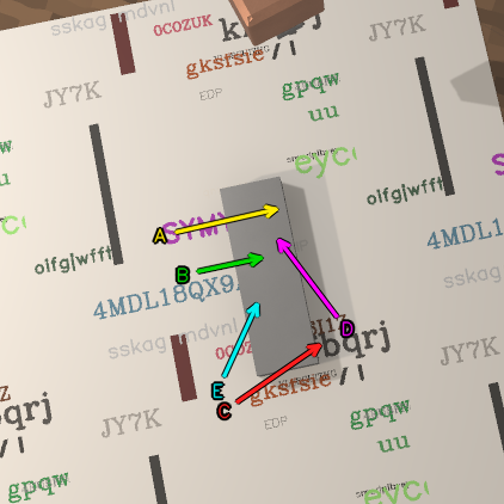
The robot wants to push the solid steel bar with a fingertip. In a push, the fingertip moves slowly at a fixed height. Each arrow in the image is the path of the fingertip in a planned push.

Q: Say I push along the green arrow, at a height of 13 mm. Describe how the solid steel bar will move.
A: It slides, and turns clockwise by about 20° (seen from above).
